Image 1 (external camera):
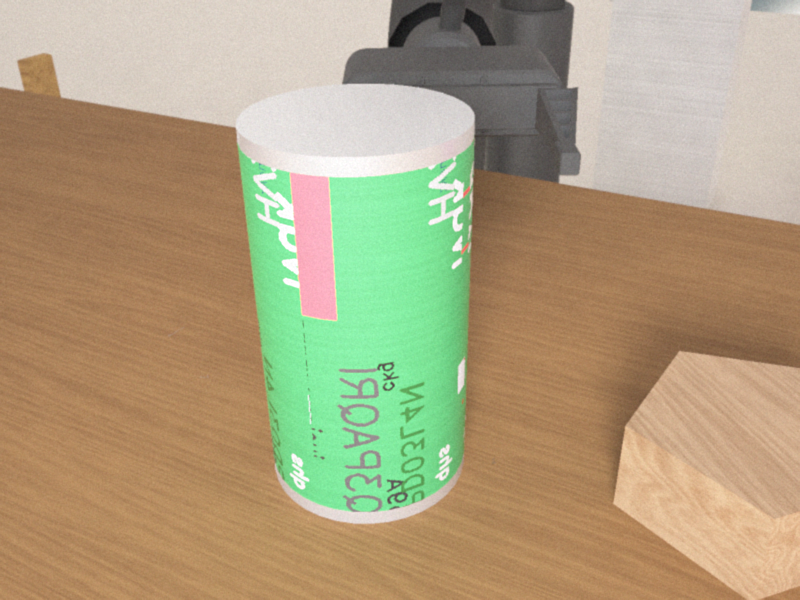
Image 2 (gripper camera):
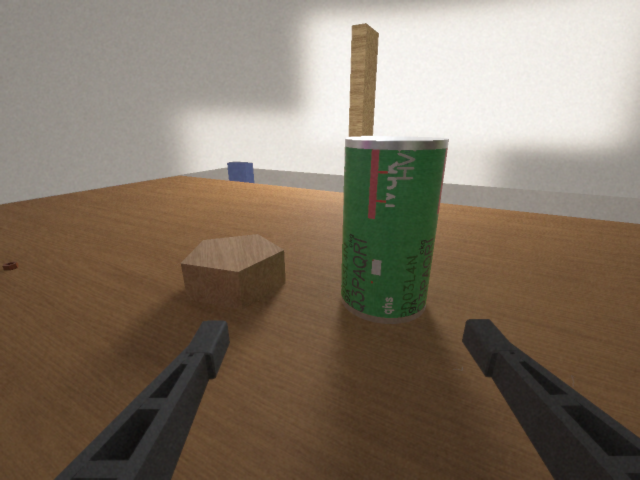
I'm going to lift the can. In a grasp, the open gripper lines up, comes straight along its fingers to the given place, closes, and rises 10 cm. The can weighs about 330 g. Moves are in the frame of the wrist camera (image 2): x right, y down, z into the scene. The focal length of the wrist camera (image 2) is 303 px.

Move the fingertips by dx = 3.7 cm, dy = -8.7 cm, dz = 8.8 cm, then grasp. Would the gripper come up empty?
No

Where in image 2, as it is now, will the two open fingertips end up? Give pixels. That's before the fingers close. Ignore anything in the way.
(326, 156) and (455, 156)

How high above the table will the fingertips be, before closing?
11.1 cm
